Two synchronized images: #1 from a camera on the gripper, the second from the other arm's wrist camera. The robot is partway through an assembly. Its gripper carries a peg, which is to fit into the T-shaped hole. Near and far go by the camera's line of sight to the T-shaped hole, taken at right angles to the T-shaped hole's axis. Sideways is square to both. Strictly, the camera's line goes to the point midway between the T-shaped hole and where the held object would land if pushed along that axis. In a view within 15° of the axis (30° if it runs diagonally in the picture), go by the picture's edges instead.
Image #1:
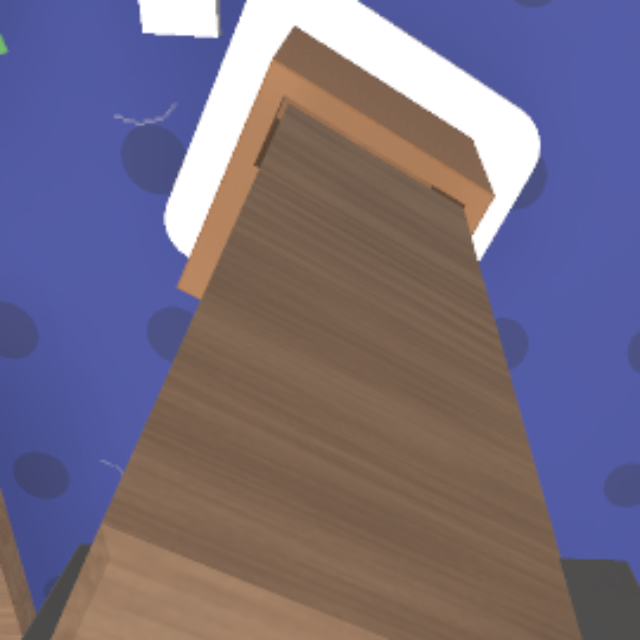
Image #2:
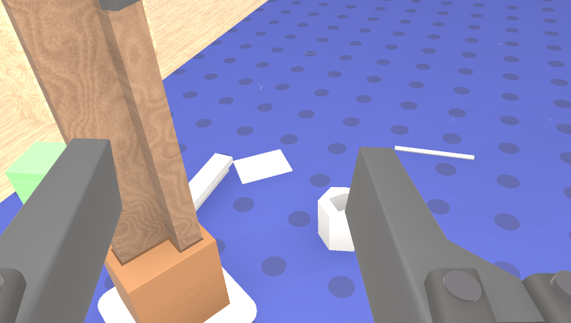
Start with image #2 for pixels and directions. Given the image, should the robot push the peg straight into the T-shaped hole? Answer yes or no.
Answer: Yes. It's lined up and straight, so guide it straight in.
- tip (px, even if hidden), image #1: (335, 244)
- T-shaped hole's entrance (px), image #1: (333, 243)
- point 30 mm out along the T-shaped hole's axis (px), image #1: (326, 296)
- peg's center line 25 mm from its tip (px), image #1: (330, 287)
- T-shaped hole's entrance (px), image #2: (152, 237)
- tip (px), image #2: (152, 237)
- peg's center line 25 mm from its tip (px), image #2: (139, 200)
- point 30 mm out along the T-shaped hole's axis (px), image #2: (135, 192)
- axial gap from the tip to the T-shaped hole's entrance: 0.2 mm
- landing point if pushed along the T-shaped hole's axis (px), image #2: (152, 237)
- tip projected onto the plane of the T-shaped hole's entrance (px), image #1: (335, 243)
